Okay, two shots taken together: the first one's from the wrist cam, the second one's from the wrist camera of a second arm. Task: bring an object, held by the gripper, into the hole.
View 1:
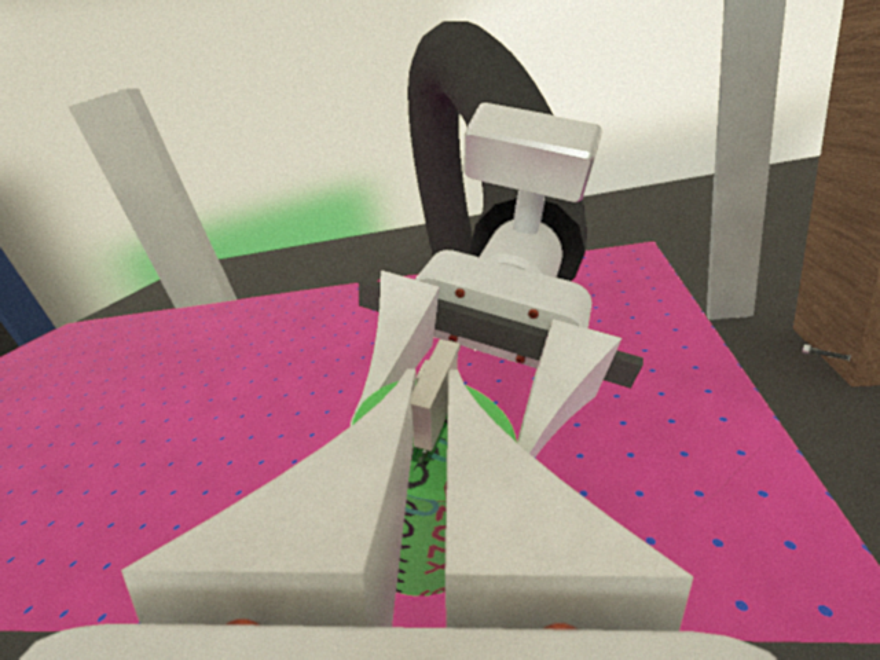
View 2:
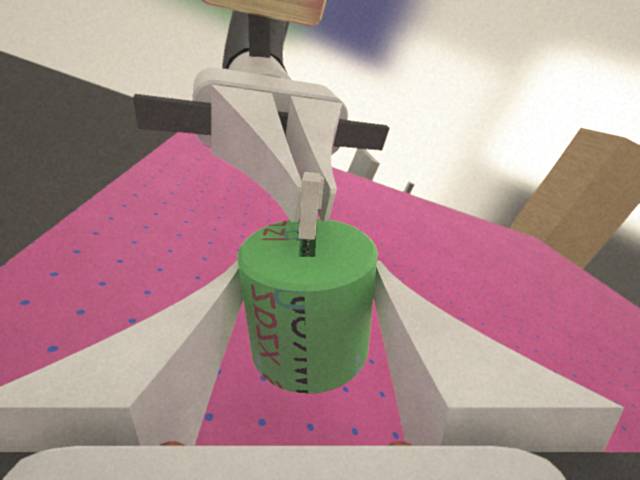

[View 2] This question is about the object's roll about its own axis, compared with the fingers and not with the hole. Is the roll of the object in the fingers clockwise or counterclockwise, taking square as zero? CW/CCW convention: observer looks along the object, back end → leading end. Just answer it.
clockwise
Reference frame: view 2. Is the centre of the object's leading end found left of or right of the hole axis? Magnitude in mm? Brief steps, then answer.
Leading end at (307, 229), hole at (308, 240)
Gap along the axis ≈ 5.6 mm
Pushed straight in, it lands at (307, 242)
Its miss has a component of 0.4 px left
Scale that way ≈ 2.64 px/mm
Offset = 0.4 / 2.64 = 0.2 mm
Answer: 0.2 mm left
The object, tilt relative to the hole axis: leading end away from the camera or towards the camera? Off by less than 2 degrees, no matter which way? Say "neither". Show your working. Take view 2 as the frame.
If it were straight, the object would be seen about 64° from end-on
It's seen about 74° from end-on
Its back end leans 74 - 64 = 10° away from the camera, so its leading end points towards the camera
Answer: towards
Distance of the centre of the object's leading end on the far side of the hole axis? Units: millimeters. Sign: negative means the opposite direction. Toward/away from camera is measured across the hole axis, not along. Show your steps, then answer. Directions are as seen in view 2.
View 2: leading end at (307, 229), hole at (308, 240)
View 1: leading end at (436, 416), hole at (432, 434)
Let g be the gap along the axis, d the offset away from view 2's camera, and s the offset to the right in view 2
s ≈ -0.2 mm
In view 2 it looks 4.0 mm out along the axis: 0.88 g + 0.48 d = 4.0
In view 1 it looks 5.2 mm out along the axis: 0.71 g - 0.69 d + 0.12 s = 5.2
Solving: g = 5.6 mm, d = -1.9 mm
Answer: -1.9
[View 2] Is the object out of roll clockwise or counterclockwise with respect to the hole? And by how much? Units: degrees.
1 degree counterclockwise
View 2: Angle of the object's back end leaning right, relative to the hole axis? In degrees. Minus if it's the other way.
+6
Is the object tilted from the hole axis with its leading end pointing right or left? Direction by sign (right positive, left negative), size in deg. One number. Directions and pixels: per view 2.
-6
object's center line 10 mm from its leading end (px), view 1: (436, 394)
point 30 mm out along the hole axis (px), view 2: (306, 162)
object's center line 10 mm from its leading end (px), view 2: (309, 202)
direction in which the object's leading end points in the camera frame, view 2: [-0.10, 0.95, 0.30]
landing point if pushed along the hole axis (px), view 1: (434, 430)
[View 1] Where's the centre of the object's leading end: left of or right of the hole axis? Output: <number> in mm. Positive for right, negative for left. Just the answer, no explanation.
+0.5
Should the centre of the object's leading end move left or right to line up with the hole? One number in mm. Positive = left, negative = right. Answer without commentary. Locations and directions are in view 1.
+0.5
